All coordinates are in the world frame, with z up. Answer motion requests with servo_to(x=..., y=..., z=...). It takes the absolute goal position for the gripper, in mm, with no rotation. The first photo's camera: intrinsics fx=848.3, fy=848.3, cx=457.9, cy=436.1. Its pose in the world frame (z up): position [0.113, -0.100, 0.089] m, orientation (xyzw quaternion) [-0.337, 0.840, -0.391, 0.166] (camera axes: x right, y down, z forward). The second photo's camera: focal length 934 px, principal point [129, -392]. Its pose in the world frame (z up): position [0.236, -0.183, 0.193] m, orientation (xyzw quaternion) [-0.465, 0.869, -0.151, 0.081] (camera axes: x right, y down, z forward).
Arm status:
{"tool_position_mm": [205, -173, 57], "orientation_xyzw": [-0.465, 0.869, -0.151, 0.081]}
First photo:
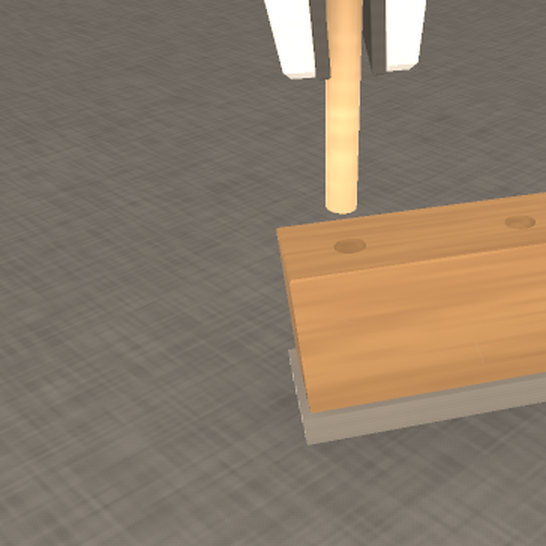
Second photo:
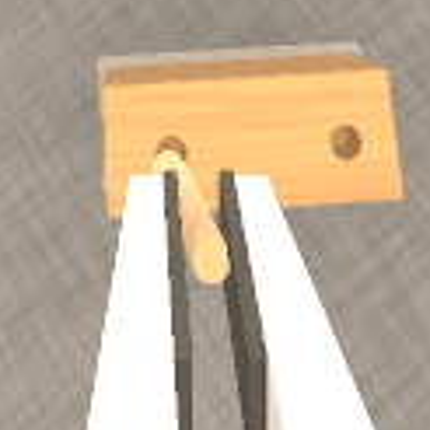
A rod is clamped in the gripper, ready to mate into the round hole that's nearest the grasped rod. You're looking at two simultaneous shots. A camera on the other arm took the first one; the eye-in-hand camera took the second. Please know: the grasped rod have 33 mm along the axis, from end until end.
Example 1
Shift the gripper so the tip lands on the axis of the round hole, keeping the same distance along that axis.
servo_to(x=205, y=-174, z=57)
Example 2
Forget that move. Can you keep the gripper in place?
servo_to(x=205, y=-173, z=57)
